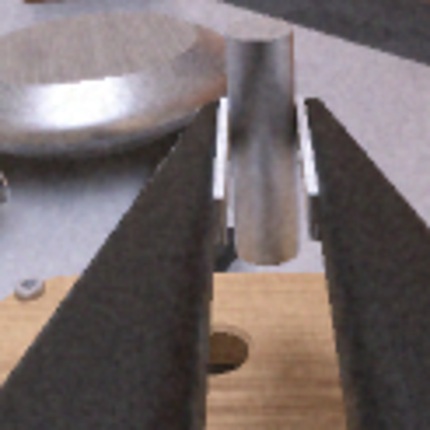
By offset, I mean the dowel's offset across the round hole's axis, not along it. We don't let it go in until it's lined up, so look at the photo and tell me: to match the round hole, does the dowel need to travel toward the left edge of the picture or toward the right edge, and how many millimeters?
Toward the left edge, 10 mm
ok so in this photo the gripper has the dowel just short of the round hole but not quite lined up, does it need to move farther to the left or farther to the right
farther to the left
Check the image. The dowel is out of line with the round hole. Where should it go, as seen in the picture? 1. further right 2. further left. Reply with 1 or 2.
2
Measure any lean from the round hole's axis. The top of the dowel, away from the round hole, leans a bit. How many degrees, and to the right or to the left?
2° to the right
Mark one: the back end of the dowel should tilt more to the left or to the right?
left
